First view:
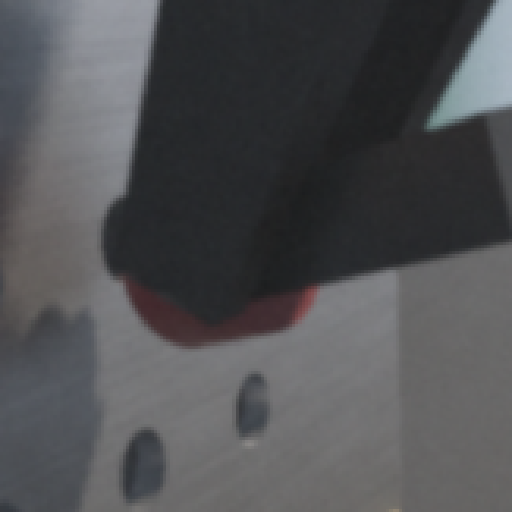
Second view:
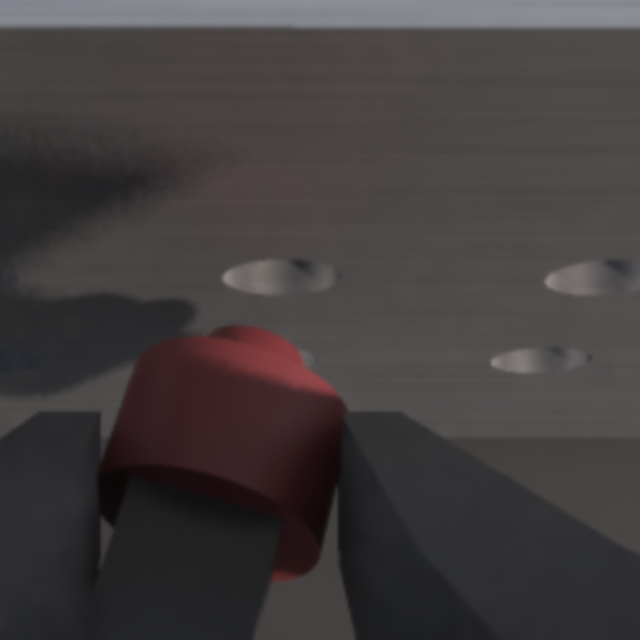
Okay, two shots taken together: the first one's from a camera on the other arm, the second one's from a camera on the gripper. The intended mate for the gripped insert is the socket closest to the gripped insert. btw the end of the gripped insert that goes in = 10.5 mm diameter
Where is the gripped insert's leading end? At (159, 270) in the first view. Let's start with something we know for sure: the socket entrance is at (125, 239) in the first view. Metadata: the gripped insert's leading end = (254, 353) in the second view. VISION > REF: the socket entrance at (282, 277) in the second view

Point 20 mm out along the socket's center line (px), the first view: (258, 242)
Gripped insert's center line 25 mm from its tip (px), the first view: (295, 233)
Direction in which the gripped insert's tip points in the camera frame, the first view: [-0.64, 0.09, 0.77]
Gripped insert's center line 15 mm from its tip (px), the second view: (215, 488)
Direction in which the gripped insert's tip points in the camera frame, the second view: [0.27, -0.72, 0.64]
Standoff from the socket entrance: 0.007 m
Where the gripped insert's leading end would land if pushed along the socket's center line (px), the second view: (253, 287)
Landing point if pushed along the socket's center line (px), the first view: (116, 268)
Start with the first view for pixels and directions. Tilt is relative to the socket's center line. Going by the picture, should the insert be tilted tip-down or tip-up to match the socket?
tip-up
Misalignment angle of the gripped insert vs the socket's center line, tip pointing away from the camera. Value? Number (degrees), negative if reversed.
19
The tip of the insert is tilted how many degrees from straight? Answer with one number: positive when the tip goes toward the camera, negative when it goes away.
-19°
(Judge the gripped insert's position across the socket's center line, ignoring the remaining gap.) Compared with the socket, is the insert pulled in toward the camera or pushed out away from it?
Pulled in
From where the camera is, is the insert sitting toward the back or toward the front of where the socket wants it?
front
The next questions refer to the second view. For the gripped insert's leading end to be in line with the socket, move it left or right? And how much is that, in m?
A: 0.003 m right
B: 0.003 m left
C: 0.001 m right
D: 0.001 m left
A
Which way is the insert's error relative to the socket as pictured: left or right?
Left
